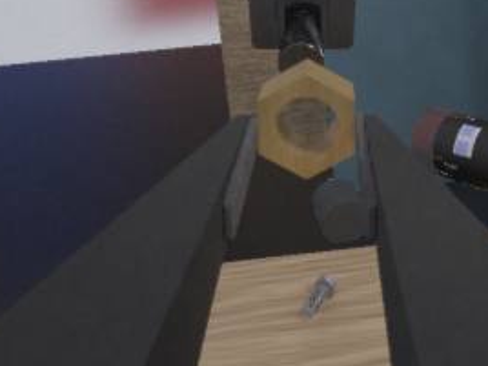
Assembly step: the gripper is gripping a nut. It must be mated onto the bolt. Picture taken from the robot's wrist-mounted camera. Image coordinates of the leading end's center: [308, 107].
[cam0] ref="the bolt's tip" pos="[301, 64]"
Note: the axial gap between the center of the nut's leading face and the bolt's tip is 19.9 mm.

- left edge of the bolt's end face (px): [278, 63]
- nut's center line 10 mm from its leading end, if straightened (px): [307, 132]

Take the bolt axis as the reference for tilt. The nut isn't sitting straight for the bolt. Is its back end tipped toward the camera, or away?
Toward

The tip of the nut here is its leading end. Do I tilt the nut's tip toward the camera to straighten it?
Yes.

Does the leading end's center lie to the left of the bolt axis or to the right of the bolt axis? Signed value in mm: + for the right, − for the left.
2

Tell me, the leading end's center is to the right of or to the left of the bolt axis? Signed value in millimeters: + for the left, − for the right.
-2

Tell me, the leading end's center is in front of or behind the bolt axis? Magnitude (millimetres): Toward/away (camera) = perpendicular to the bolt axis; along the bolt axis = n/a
behind, 1 mm
